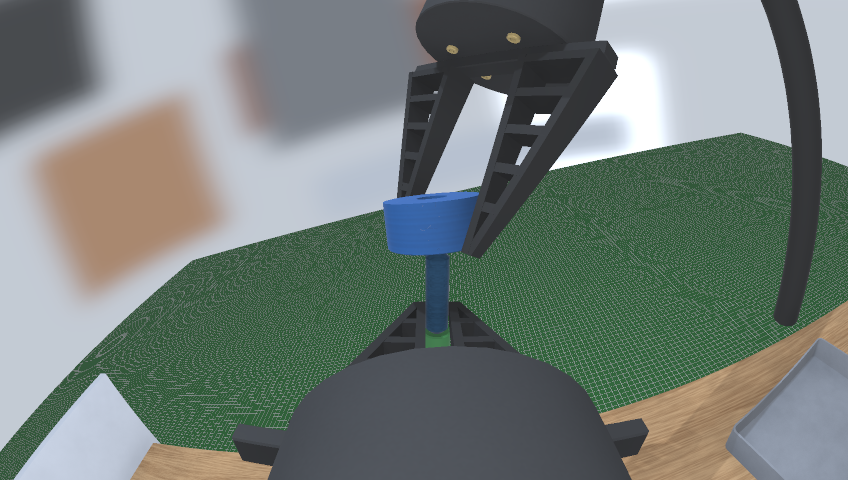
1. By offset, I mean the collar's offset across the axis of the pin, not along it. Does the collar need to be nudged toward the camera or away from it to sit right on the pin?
Toward it
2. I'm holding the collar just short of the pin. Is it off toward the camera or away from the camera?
It's off away from the camera.
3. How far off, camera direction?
2.0 mm too far from the camera.
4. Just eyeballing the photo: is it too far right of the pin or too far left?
It's too far left.
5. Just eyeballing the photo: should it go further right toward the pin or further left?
It should go further right.
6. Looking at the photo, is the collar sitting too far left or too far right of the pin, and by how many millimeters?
Too far left, 0.6 mm
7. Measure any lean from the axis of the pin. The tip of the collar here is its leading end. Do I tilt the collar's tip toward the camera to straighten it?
No.
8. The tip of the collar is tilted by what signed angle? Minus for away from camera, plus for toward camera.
+6°
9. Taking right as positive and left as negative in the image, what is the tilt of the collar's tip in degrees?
6°
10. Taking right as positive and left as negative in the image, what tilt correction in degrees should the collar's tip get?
-6°
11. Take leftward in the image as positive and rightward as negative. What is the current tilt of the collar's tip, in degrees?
-6°
